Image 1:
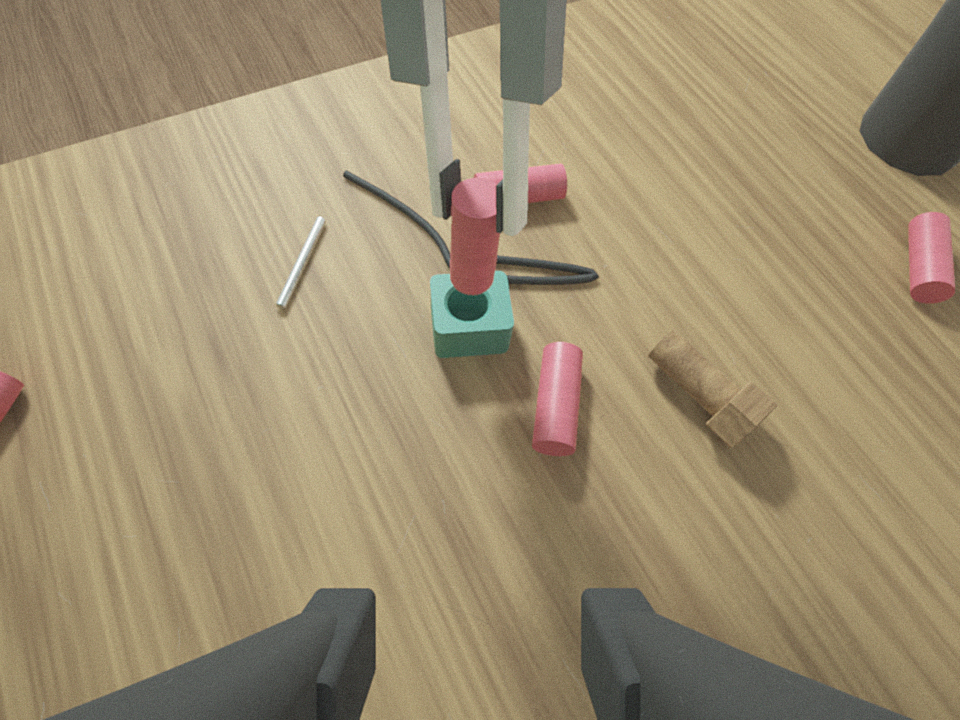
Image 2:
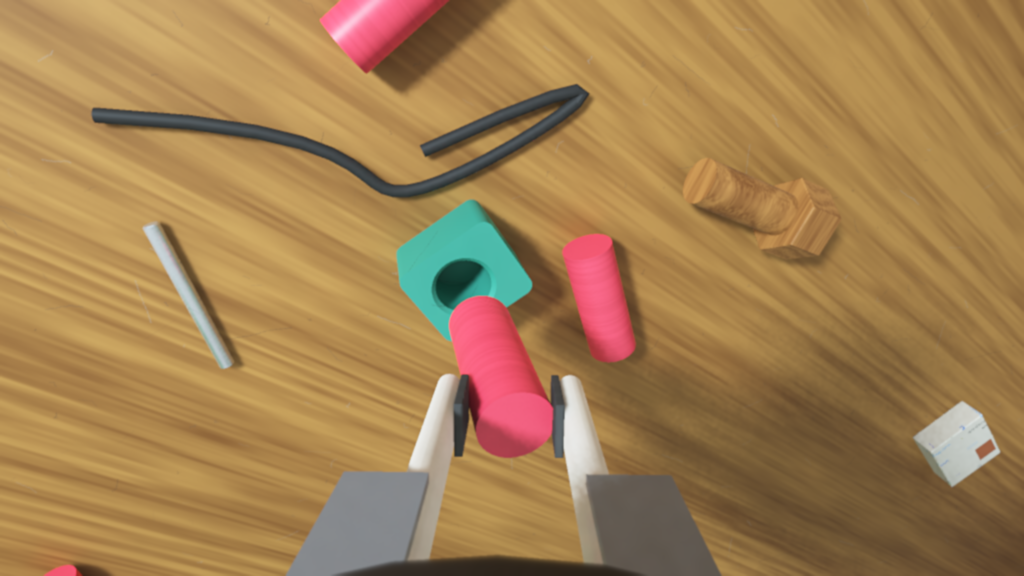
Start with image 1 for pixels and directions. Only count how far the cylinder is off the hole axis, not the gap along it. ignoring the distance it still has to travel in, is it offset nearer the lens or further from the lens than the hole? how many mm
nearer the lens, 1.7 mm

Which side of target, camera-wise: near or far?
Near.

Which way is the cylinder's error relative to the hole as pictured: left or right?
Right

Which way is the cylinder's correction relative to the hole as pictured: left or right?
Left
